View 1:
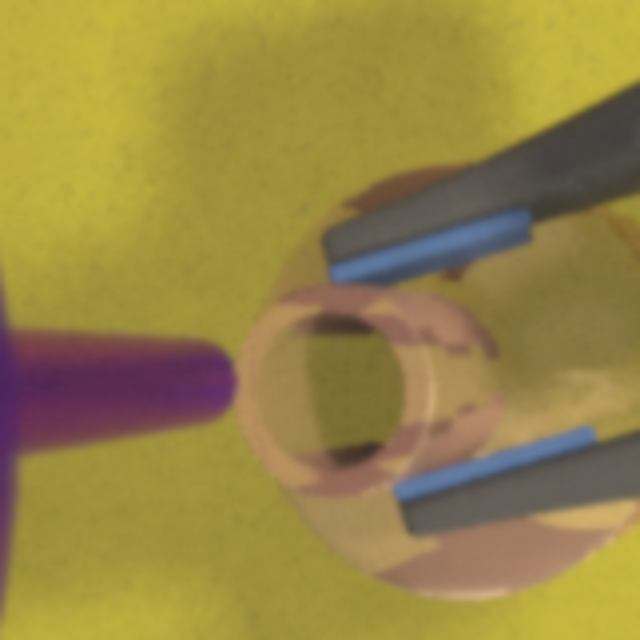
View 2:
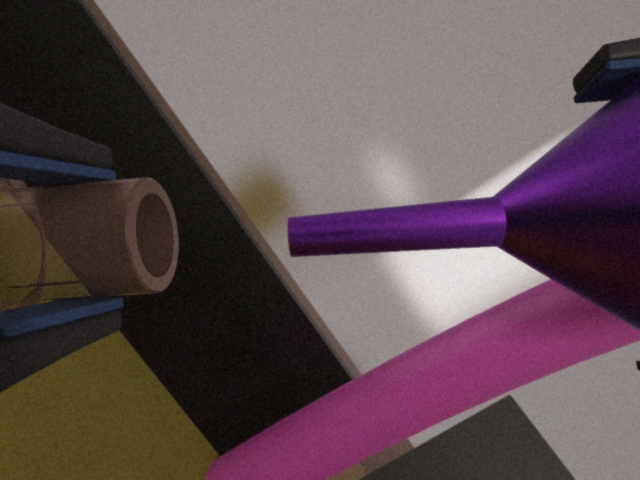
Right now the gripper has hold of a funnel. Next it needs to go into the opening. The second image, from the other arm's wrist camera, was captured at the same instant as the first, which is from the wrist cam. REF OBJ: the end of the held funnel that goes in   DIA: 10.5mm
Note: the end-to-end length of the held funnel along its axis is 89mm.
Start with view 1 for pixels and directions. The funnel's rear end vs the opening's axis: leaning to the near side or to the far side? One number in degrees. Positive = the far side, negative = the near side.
0
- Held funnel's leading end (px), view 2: (289,237)
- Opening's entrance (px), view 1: (330,391)
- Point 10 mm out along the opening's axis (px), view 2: (204,231)
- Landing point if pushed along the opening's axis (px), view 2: (162,246)
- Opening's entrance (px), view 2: (156,235)
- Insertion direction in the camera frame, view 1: [0.27, -0.05, 0.96]
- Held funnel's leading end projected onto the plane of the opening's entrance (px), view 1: (304,376)

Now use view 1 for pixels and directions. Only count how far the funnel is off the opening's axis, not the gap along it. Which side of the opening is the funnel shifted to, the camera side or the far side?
The far side, 2.9 mm.

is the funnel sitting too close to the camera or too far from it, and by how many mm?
too far from the camera, 2.9 mm
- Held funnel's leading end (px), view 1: (196,381)
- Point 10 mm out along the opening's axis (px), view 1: (296,394)
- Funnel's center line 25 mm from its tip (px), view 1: (57,389)

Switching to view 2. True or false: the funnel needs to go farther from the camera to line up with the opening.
False
